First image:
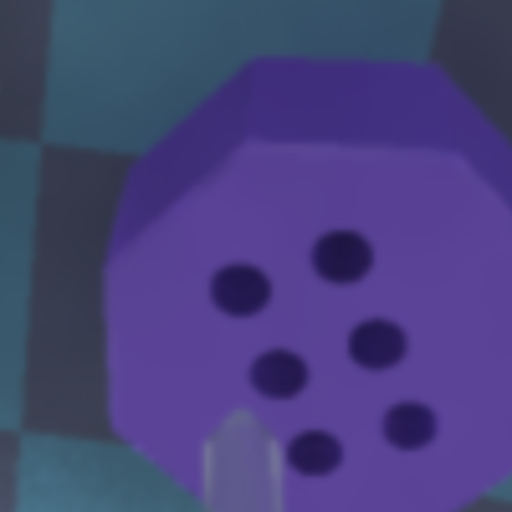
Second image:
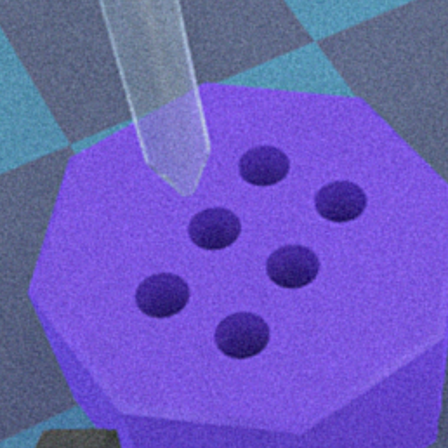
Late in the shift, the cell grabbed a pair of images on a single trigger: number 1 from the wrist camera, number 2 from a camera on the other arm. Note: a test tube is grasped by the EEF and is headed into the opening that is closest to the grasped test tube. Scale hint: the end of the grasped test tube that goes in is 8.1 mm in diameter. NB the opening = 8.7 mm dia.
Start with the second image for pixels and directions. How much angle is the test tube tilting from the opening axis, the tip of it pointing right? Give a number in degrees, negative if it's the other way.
1.3
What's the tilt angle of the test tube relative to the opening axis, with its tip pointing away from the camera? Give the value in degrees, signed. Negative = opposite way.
-2.5
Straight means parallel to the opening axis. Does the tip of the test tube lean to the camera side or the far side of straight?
It leans to the camera side, by 2.5°.
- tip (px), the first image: (240, 415)
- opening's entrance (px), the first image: (240, 290)
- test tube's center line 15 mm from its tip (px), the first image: (242, 493)
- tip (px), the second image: (187, 190)
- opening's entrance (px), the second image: (242, 335)
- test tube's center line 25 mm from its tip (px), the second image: (149, 40)
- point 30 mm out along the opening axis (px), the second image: (219, 214)
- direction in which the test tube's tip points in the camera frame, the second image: [0.03, 0.49, 0.87]
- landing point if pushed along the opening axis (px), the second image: (219, 339)
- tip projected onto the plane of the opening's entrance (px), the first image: (251, 270)
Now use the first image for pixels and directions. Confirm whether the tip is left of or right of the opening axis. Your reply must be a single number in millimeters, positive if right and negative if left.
1.3
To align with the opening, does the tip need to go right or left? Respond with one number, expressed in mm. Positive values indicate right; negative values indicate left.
-1.3
